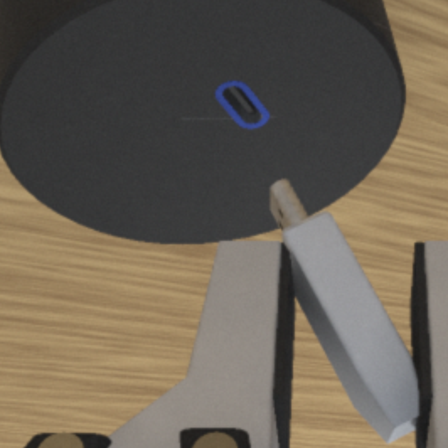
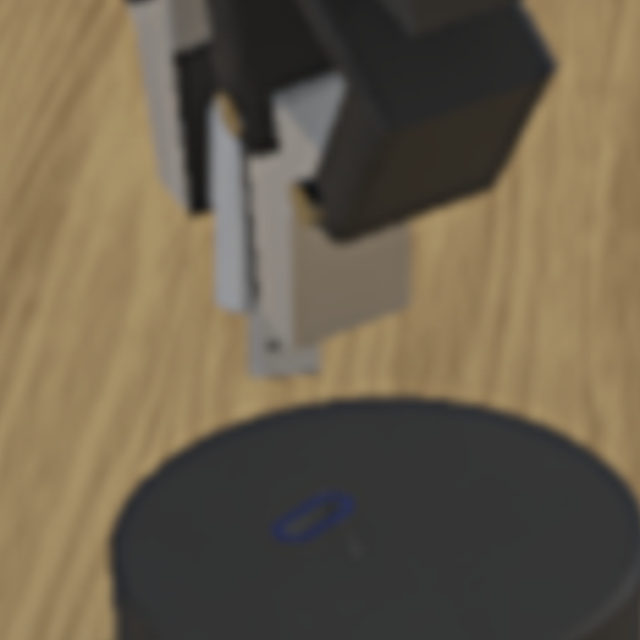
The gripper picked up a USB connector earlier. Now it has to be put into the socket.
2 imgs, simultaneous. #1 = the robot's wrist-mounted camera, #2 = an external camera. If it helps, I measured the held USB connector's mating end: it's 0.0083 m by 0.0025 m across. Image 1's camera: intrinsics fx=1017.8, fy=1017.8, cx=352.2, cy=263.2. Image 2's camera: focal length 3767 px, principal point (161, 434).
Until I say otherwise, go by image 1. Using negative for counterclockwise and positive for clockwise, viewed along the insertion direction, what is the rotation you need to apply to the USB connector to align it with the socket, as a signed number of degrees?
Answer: -23°
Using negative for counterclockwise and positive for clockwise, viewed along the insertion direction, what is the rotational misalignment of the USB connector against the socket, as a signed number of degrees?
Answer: +23°
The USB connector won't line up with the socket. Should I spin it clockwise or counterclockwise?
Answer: Spin it 23° counterclockwise.
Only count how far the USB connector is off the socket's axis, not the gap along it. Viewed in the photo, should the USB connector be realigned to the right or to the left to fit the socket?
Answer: Left
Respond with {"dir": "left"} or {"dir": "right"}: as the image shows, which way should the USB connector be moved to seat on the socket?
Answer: {"dir": "left"}
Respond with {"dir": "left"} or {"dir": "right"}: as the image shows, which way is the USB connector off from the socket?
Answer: {"dir": "right"}
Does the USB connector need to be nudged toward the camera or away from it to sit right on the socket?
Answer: Away from it
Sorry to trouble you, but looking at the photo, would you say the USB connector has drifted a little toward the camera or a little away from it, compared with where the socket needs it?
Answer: toward
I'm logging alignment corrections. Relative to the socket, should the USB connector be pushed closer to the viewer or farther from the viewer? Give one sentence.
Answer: It should be pushed farther from the viewer.
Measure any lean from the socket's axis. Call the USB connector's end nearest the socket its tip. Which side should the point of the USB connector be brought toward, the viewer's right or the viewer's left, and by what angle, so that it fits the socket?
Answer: The viewer's right, 17°
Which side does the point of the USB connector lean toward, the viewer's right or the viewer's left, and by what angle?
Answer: The viewer's left, 17°
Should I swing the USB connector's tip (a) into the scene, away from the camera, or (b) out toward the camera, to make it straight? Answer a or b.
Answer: a
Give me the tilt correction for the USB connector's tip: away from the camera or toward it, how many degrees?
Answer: Away from the camera, 12°
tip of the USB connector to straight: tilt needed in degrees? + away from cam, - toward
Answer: +12°
